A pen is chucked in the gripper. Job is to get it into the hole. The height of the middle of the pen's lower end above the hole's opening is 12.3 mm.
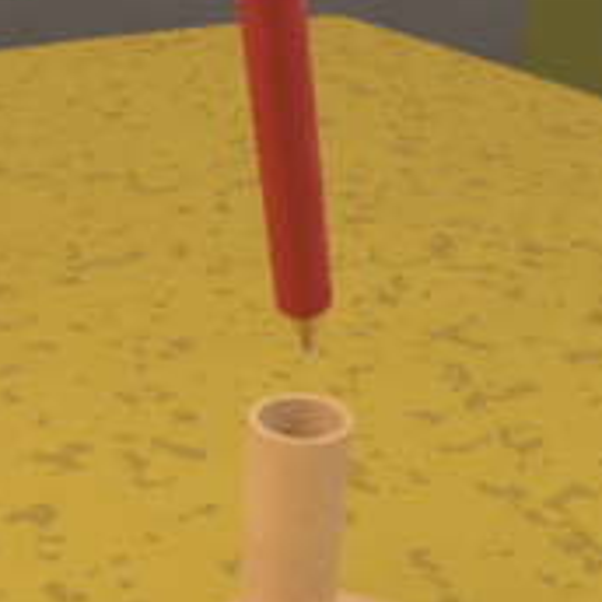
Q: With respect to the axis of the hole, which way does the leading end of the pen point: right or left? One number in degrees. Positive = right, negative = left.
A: 7
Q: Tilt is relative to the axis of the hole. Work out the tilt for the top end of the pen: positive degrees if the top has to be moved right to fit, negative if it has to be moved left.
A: +7°
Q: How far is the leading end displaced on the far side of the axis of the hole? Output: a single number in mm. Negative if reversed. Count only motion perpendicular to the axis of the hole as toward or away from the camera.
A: -0.5
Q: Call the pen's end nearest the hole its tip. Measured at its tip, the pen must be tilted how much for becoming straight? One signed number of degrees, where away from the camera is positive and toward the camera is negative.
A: -20°
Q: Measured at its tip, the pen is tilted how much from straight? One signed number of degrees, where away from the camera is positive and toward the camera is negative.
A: +20°
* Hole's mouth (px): x=301, y=417
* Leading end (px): x=309, y=357
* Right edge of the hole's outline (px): x=345, y=420
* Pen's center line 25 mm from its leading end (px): x=298, y=249
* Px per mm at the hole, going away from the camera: 2.5
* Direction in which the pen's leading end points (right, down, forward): [0.15, 0.68, 0.72]
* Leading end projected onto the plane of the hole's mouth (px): x=305, y=419
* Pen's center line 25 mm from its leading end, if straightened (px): x=318, y=224
